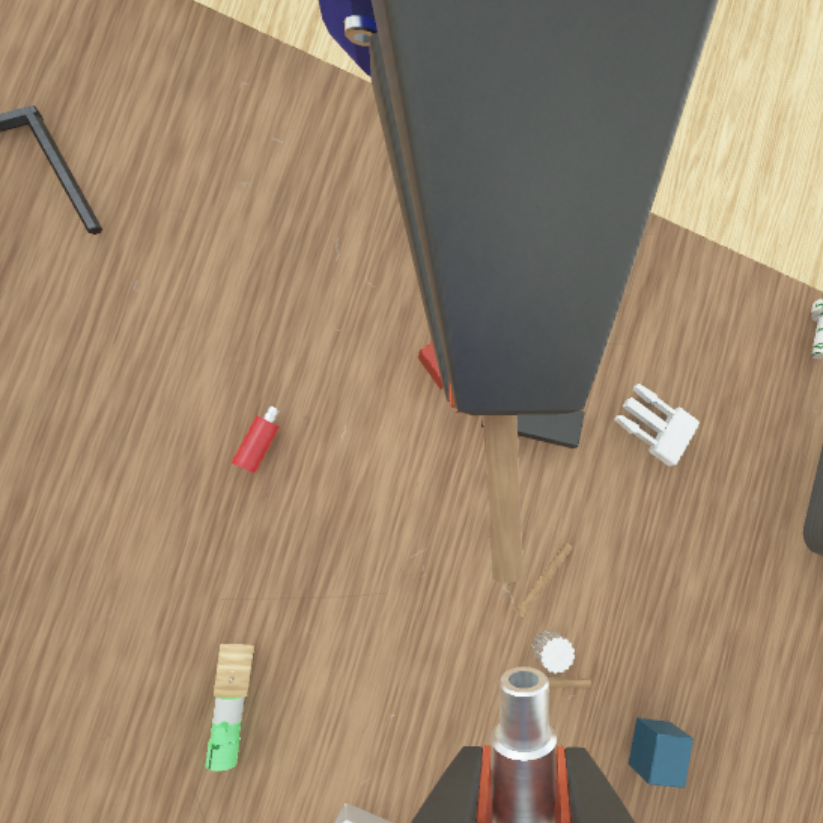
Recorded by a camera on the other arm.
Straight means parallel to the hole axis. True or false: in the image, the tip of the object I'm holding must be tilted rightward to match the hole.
False
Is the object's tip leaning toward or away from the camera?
It's leaning away from the camera.
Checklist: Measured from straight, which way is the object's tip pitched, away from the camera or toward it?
The tip is pitched 4.2° away from the camera.
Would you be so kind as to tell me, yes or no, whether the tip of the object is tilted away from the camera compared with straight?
Yes
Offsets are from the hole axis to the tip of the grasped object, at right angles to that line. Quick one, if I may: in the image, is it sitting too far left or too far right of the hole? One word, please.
left
